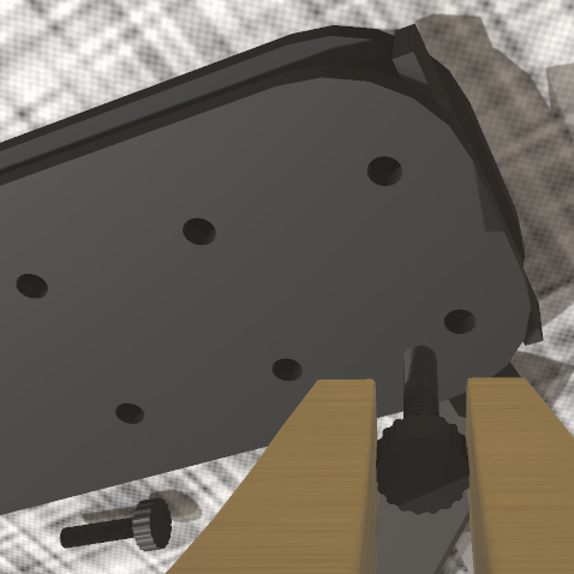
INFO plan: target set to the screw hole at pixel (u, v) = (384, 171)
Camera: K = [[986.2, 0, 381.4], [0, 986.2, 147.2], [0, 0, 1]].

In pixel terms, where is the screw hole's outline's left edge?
(367, 170)

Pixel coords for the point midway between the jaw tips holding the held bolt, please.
(421, 431)

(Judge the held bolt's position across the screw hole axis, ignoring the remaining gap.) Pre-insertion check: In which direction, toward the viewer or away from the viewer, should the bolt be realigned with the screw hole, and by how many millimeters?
Toward the viewer, 9.8 mm

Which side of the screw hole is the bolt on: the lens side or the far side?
the far side

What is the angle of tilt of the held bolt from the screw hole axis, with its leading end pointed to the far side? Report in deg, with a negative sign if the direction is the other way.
11.6

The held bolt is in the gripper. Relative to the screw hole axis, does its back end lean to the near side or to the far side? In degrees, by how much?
11.6 degrees to the near side

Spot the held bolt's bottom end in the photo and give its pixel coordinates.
(420, 358)

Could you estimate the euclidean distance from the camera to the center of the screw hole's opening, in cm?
13.3 cm

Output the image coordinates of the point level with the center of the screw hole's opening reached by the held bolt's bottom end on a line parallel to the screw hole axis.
(424, 232)

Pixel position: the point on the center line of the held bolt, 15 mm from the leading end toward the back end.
(421, 437)

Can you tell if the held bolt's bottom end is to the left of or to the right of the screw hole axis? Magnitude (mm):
5.9 mm right

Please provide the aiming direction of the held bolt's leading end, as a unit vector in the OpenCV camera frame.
[0.03, -0.35, 0.94]

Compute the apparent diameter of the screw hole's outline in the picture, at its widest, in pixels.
36

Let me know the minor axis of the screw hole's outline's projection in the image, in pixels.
30

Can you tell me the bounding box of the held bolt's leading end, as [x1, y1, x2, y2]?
[403, 343, 437, 372]

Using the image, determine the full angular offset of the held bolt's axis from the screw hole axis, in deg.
11.7

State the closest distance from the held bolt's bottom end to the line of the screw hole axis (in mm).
11.5
